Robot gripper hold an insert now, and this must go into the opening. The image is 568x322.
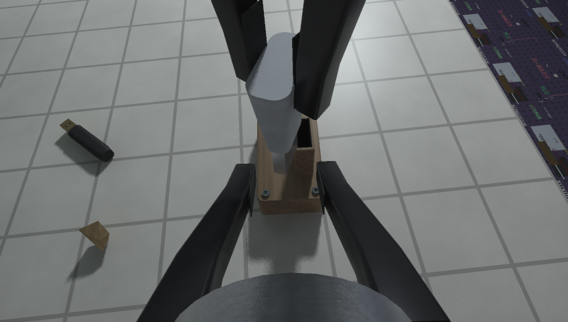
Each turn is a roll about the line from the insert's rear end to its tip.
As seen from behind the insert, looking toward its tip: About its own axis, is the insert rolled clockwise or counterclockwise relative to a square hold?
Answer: counterclockwise

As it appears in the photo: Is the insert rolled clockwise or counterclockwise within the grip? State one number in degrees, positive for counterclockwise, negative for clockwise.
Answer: +18

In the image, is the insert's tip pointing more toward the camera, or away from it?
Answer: away

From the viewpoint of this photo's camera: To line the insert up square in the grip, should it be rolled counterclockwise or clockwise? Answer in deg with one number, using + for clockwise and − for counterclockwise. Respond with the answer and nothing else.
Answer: +18
